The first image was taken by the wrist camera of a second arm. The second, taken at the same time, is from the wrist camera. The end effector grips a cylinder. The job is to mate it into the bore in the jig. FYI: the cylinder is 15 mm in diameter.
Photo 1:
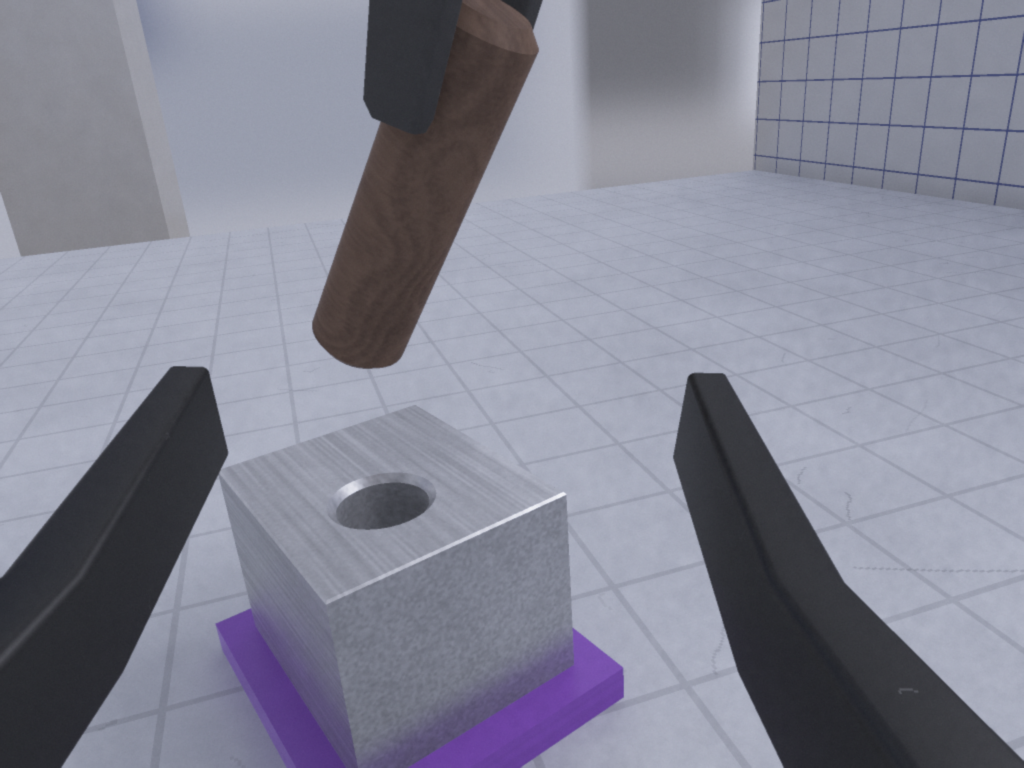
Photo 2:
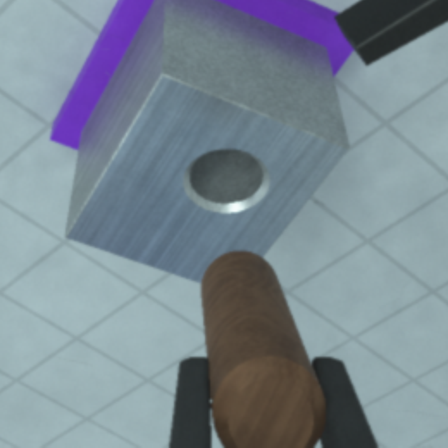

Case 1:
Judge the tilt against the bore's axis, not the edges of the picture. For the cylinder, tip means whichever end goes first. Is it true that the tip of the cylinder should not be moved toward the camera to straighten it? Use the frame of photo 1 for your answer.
No
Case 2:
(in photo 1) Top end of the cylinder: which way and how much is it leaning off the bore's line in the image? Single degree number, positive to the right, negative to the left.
23°
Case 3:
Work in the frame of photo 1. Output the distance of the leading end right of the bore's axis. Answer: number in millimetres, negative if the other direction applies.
-0.4
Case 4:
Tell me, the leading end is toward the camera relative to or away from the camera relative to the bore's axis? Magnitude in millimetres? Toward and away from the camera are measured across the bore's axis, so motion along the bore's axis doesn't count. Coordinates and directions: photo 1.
Toward, 1.4 mm
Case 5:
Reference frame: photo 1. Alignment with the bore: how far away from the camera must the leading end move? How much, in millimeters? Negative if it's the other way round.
1.4
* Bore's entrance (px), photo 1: (381, 499)
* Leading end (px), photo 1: (355, 345)
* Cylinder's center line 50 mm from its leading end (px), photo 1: (474, 42)
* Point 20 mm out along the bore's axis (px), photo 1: (365, 395)
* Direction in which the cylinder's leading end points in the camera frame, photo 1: [-0.41, 0.71, 0.57]
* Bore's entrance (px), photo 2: (226, 181)
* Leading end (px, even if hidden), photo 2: (239, 286)
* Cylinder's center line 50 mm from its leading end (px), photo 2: (267, 404)
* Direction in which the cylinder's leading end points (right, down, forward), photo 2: [0.00, -0.02, 1.00]
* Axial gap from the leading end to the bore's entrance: 29.4 mm
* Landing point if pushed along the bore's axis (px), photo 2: (232, 179)
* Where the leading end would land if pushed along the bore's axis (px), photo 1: (379, 503)
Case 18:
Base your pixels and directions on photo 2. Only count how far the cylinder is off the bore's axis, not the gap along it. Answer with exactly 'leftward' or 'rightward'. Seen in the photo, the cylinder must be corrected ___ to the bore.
leftward
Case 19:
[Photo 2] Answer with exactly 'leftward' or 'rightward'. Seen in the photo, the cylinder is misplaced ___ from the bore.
rightward
